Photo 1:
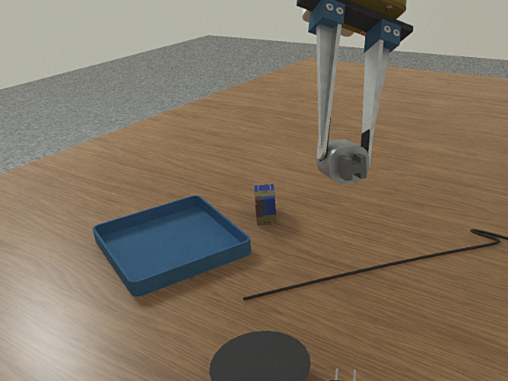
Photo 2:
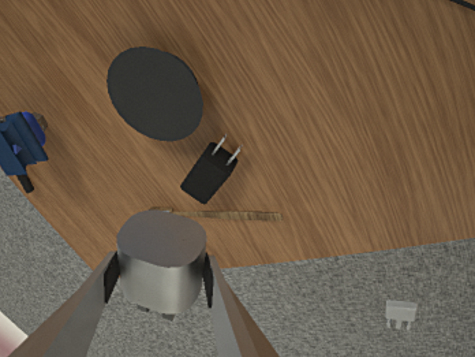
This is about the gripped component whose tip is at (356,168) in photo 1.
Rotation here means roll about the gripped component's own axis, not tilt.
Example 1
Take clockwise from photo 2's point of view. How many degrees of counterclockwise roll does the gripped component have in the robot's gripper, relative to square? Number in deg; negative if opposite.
-21.2
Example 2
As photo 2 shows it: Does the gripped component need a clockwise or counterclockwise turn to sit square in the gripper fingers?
counterclockwise
